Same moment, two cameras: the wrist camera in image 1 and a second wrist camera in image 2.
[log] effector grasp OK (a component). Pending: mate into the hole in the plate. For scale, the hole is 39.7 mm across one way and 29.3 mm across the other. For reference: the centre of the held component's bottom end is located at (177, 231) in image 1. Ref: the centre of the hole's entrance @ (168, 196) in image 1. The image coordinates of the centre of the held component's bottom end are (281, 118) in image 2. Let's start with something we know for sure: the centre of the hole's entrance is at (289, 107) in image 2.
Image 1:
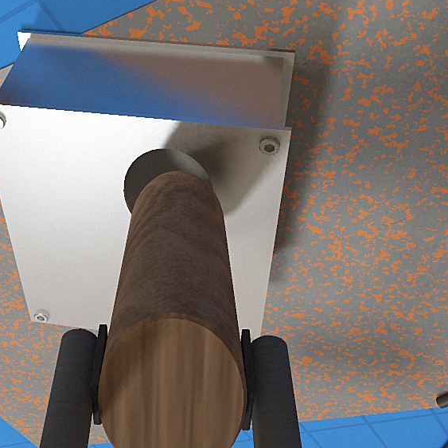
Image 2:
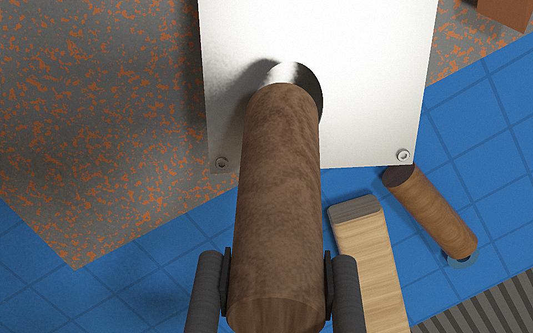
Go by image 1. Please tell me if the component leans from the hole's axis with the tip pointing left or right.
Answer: Left
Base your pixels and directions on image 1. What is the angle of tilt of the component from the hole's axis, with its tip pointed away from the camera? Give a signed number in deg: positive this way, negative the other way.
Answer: +24
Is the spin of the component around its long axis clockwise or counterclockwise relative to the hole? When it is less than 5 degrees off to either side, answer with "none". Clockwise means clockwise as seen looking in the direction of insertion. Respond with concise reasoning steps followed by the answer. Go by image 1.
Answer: Across its tip, its midline runs from (132, 229) to (221, 232)
Matched to the hole, that would run from (132, 229) to (221, 232)
So it's rolled about 0°
So: none
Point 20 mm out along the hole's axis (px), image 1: (158, 242)
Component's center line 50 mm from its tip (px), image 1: (174, 316)
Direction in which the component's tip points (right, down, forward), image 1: [0.04, -0.37, 0.93]
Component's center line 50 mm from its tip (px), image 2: (278, 227)
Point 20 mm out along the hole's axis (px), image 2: (295, 126)
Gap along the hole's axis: 13.9 mm
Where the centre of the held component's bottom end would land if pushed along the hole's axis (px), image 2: (277, 105)
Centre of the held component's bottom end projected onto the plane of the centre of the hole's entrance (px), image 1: (183, 199)
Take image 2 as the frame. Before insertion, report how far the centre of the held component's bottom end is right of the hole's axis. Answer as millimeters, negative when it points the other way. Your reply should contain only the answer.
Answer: -4.4
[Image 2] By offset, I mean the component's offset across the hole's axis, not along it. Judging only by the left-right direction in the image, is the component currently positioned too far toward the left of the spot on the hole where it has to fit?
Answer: Yes
